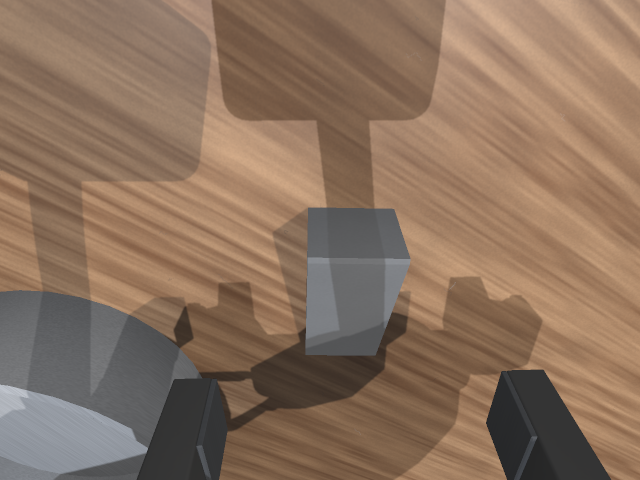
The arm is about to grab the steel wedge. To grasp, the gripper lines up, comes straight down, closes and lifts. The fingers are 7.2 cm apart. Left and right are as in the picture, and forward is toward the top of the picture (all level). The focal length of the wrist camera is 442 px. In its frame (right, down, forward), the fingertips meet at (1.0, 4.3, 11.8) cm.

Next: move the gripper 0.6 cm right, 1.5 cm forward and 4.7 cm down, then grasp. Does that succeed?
Yes

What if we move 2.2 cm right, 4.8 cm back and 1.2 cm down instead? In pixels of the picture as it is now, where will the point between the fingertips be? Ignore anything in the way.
(411, 458)

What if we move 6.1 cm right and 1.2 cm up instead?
(611, 439)

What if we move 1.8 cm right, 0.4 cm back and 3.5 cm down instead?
(400, 320)
